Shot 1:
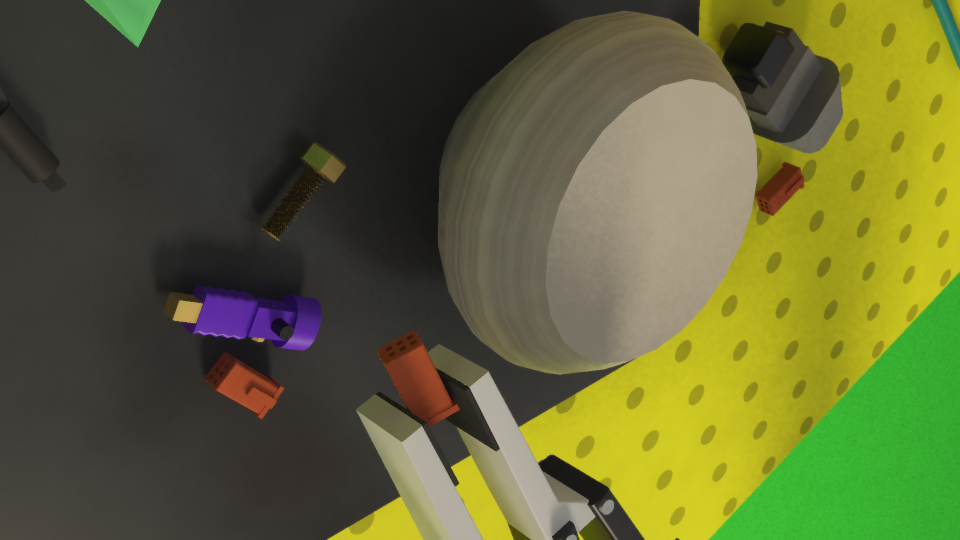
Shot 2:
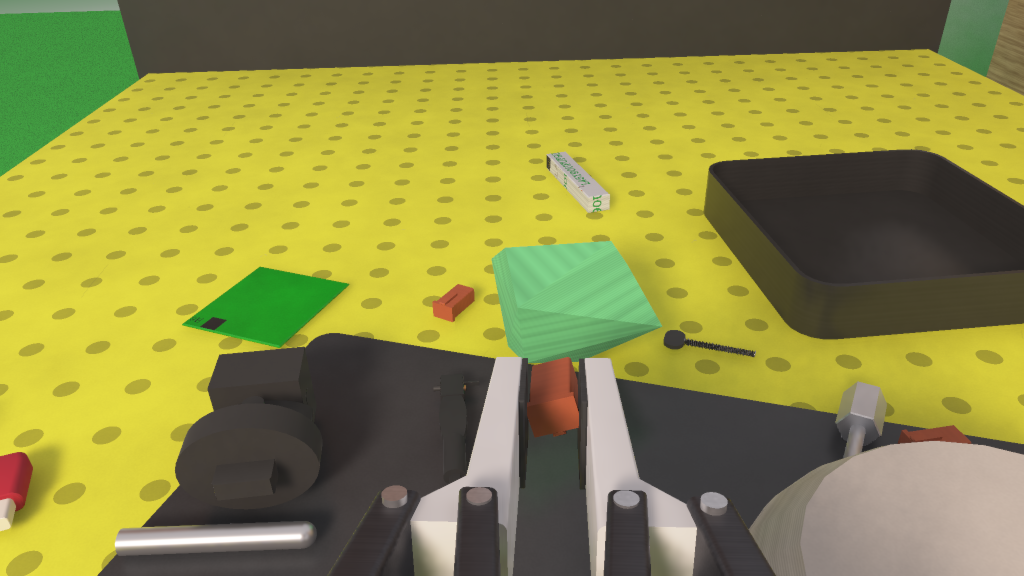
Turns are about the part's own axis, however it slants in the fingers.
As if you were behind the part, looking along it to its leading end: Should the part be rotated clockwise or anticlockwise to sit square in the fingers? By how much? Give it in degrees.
clockwise, 16°

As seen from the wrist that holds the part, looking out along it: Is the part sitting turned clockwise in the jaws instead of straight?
no

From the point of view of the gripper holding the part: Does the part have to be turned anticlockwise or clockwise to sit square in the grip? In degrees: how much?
clockwise, 16°
